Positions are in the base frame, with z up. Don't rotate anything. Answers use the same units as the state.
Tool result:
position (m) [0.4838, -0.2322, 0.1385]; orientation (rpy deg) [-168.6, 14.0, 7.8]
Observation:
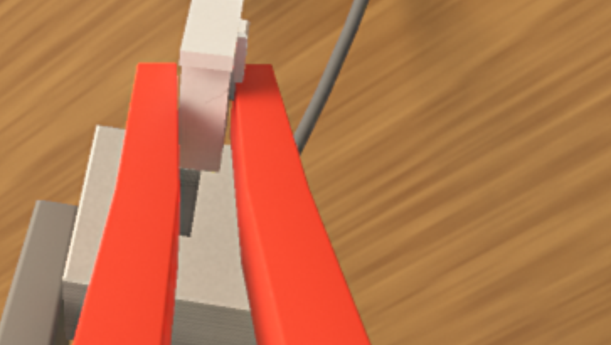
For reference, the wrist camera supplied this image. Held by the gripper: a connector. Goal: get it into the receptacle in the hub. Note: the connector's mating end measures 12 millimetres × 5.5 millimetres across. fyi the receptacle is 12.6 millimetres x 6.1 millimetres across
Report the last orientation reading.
[-168.6, 14.0, 7.8]
